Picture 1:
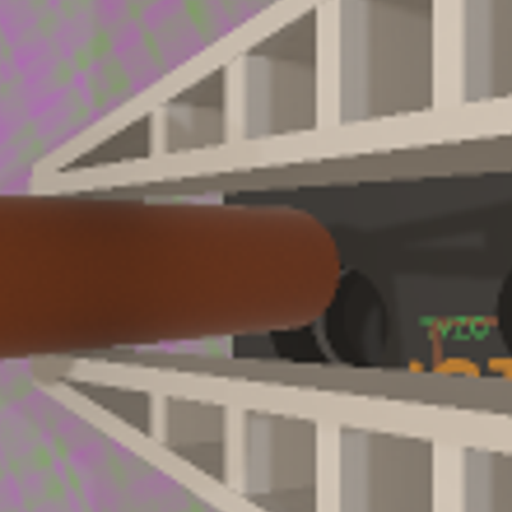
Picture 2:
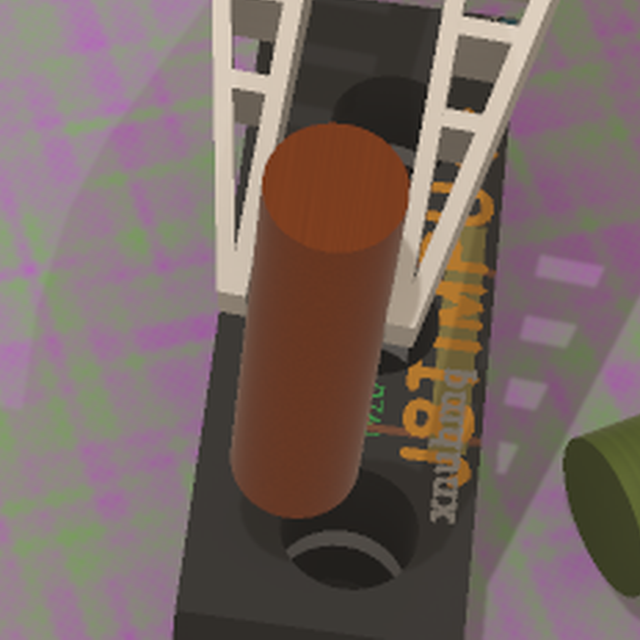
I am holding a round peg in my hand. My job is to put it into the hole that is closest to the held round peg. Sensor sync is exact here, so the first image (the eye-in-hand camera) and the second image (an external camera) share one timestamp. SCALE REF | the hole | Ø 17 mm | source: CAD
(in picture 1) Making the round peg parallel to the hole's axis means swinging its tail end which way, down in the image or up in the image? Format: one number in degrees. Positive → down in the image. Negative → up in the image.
0
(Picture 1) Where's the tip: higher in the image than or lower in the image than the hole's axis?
higher
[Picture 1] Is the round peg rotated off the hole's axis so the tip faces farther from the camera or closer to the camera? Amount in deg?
6° closer
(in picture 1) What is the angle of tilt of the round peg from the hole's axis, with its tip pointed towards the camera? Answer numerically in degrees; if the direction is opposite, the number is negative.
6
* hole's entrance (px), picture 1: (327, 325)
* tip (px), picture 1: (284, 268)
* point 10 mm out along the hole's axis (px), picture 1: (296, 328)
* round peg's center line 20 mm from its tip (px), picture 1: (191, 271)
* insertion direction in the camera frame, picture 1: [0.57, -0.01, 0.82]
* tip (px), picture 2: (294, 458)
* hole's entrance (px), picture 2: (349, 527)
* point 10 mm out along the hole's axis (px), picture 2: (356, 484)
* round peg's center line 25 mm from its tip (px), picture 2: (309, 362)
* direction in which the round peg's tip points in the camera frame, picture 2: [-0.04, 0.55, 0.84]
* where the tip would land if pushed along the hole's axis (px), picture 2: (287, 516)
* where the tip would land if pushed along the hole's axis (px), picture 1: (325, 268)
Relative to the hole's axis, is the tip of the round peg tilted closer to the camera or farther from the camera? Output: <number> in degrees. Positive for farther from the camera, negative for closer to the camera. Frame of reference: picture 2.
6
